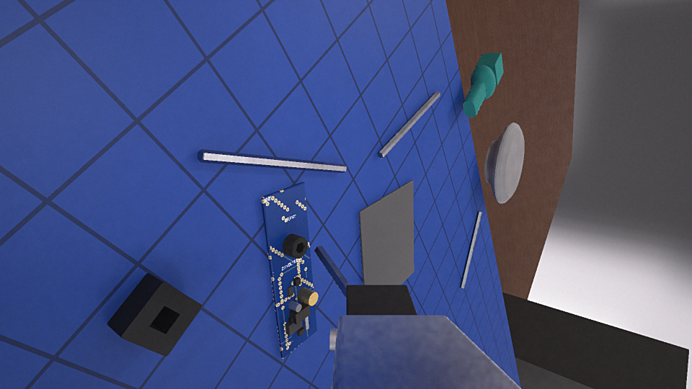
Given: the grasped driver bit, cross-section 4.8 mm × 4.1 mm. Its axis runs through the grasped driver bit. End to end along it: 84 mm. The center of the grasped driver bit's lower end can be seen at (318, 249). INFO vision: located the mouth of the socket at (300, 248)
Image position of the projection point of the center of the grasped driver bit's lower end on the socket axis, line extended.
(313, 252)

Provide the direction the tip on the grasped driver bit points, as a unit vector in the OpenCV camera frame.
[-0.41, -0.38, 0.83]

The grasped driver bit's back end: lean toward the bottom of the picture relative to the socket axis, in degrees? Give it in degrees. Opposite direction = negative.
21

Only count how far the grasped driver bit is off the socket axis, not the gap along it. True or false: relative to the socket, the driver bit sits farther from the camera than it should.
True

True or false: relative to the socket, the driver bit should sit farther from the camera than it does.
False

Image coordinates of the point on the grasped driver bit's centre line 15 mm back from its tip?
(331, 267)

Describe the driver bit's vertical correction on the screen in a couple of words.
Move it down

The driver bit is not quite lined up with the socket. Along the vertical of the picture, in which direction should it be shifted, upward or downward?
Downward

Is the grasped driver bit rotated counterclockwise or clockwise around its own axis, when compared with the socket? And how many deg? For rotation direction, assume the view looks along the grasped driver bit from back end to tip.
Unclear from this view: somewhere between 34 degrees clockwise and 0 degrees. I'd look again from closer, or from another side.

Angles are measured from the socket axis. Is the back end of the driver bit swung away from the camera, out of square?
No

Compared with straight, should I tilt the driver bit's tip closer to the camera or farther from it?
Closer to the camera.

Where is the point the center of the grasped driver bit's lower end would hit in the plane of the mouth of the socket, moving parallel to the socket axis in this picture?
(306, 245)

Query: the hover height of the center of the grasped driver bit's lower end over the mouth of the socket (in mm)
8.1 mm

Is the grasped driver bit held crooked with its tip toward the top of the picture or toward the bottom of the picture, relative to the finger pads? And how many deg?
up, 9 degrees

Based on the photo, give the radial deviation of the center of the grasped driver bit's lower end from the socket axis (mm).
3.6 mm
